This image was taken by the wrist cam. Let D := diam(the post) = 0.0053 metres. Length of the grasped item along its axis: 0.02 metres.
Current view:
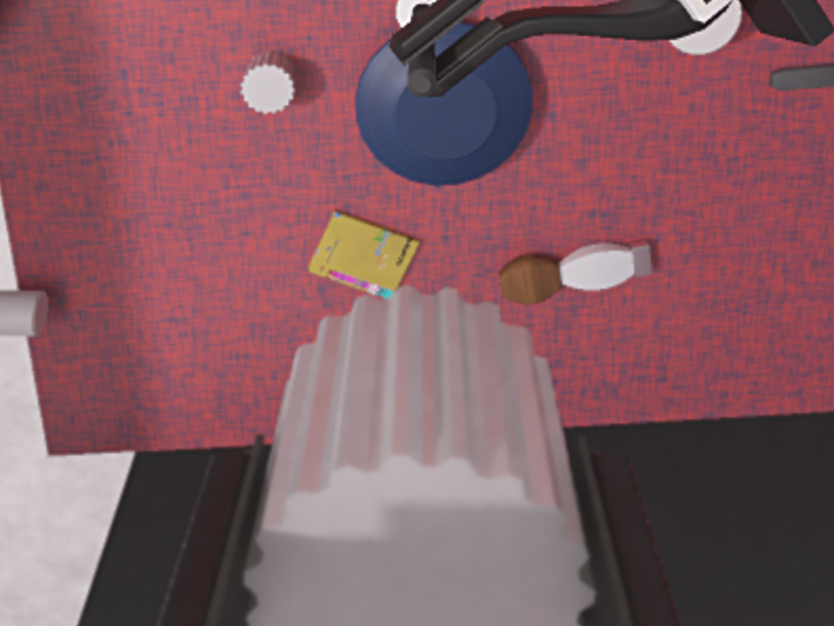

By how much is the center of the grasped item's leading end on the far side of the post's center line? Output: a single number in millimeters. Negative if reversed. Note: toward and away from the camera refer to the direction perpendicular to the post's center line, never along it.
9.1

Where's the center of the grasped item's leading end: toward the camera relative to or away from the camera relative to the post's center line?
Away

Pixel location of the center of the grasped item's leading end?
[420, 402]

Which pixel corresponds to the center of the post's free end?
[422, 84]

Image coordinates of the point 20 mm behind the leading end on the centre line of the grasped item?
[418, 593]

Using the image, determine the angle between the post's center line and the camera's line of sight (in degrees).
18.7 degrees

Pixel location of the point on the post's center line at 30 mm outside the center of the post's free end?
[421, 152]

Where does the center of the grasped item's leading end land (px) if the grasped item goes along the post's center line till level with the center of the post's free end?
[421, 133]
